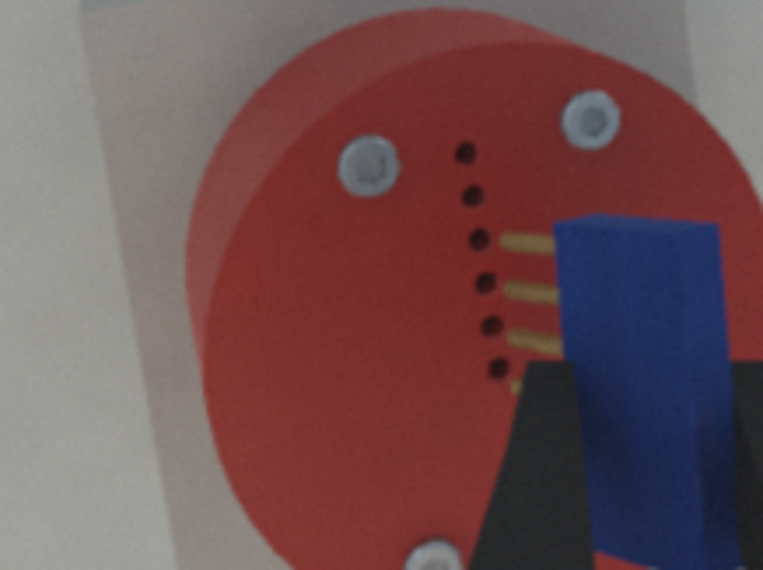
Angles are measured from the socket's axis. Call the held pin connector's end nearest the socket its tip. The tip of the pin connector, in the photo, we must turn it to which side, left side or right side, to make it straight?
right

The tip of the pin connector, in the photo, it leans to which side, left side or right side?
left

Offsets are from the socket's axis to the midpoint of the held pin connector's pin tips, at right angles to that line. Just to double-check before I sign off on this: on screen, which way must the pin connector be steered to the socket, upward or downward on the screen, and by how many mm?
Upward, 7.5 mm

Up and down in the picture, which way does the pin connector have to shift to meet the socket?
Up

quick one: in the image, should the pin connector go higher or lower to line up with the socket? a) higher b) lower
a

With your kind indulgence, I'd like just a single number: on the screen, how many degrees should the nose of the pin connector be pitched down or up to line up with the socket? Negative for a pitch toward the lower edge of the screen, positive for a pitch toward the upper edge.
+8°

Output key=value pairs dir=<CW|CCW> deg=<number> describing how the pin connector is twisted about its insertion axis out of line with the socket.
dir=CW deg=8

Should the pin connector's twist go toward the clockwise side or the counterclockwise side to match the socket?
counterclockwise
